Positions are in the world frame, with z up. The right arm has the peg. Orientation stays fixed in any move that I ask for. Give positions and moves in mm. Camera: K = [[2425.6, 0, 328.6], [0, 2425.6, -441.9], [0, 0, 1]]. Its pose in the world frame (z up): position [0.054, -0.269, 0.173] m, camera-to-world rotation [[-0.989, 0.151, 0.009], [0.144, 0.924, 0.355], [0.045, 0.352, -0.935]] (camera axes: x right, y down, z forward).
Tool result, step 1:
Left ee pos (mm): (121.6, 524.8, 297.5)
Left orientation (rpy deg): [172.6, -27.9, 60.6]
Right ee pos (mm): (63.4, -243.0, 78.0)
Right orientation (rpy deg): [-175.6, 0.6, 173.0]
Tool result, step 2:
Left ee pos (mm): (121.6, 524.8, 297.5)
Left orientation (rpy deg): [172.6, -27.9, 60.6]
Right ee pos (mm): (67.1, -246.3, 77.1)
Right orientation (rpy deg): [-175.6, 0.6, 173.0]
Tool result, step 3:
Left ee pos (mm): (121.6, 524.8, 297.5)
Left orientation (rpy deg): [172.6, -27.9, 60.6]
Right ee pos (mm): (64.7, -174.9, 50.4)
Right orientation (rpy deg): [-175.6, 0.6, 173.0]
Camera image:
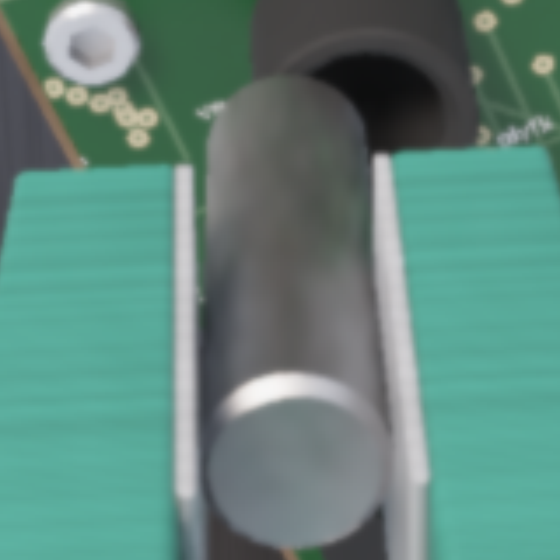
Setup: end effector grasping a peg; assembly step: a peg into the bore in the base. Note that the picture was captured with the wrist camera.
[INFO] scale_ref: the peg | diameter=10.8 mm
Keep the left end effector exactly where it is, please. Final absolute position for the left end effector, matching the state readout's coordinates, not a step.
(121.6, 524.8, 297.5)
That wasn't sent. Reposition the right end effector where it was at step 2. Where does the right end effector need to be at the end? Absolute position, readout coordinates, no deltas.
(67.1, -246.3, 77.1)
